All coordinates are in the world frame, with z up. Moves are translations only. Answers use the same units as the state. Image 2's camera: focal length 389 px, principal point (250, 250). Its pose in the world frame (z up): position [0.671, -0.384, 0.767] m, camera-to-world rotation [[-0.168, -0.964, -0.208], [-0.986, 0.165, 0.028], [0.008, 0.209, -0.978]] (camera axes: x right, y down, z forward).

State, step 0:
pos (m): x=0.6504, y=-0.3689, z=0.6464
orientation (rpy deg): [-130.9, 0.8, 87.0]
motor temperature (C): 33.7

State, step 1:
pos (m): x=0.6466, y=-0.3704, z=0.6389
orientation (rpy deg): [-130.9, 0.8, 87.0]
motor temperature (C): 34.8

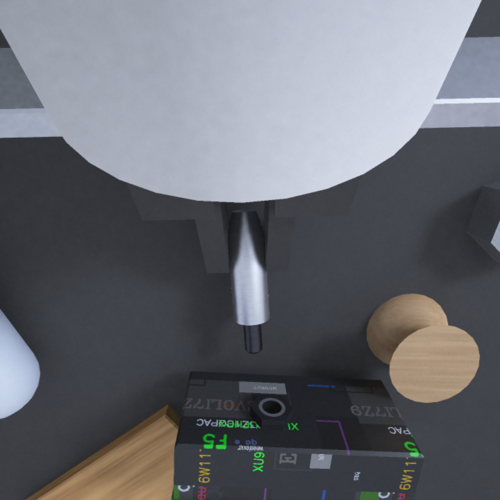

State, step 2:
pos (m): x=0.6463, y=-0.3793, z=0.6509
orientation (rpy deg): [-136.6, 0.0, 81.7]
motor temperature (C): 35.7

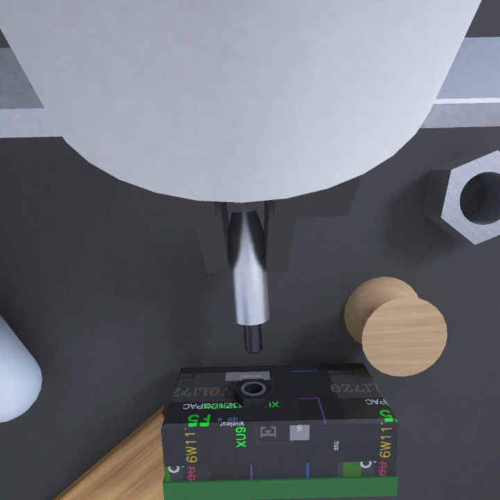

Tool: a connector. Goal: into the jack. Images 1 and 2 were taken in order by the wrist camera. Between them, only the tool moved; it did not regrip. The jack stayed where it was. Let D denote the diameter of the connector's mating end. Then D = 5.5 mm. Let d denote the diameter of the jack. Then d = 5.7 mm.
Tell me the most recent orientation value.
[-136.6, 0.0, 81.7]
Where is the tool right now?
x=0.6463, y=-0.3793, z=0.6509
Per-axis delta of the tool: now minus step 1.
x=-0.0003, y=-0.0089, z=0.0120
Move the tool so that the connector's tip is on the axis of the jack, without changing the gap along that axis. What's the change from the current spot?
x=0.0001, y=0.0005, z=0.0041
